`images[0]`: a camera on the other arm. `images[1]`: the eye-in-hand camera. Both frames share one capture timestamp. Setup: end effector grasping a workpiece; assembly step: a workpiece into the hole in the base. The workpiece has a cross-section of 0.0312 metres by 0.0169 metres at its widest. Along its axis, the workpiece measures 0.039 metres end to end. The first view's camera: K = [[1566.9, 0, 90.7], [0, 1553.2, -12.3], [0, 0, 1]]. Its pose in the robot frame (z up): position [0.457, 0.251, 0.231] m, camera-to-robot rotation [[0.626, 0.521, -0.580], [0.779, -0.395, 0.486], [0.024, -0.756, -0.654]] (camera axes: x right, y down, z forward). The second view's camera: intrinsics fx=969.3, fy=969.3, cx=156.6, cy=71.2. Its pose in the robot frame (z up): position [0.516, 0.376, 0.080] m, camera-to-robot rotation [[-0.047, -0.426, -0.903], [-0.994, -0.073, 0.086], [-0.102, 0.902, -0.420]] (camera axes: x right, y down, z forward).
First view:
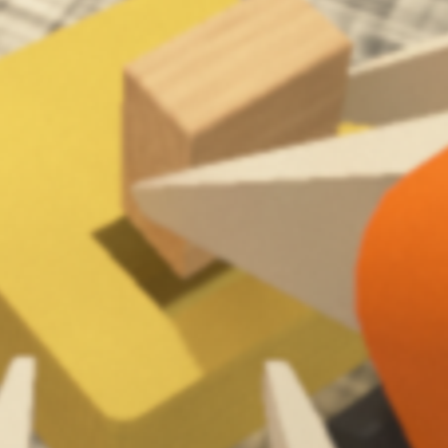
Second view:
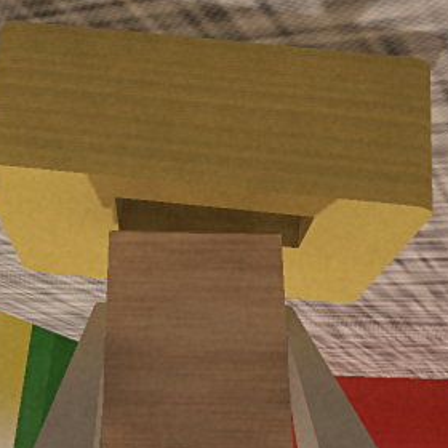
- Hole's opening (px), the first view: [212, 227]
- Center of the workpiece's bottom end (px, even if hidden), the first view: [225, 199]
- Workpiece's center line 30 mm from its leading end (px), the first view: [235, 88]
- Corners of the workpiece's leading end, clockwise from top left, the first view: [125, 211], [264, 128], [323, 188], [183, 276]
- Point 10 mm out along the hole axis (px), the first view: [217, 188]
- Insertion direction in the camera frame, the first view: [-0.02, 0.76, 0.65]
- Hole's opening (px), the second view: [211, 223]
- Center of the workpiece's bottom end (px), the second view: [193, 245]
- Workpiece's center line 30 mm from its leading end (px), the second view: [194, 411]
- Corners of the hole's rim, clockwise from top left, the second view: [114, 197], [314, 217], [298, 248], [118, 230]
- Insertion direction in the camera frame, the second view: [0.10, -0.90, 0.42]
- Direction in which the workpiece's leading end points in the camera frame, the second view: [0.01, -0.87, 0.48]
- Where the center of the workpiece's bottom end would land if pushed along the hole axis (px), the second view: [194, 223]
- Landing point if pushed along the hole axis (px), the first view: [223, 216]

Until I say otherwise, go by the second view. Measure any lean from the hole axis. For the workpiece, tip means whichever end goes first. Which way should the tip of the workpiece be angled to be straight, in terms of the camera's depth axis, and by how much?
Toward the camera, 4°

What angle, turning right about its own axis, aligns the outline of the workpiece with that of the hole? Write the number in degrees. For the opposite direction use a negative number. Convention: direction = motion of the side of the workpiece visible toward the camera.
0

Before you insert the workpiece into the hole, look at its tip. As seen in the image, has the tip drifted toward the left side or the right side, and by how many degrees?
The left side, 5 degrees

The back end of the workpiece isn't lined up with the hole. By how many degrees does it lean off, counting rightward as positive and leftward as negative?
+5°

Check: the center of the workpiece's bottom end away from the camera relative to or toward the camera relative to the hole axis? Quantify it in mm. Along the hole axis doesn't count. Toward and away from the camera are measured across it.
Away, 0.8 mm

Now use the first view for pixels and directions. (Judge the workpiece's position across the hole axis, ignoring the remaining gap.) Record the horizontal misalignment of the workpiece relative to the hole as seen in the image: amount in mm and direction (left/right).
1.6 mm right

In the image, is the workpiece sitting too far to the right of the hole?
Yes
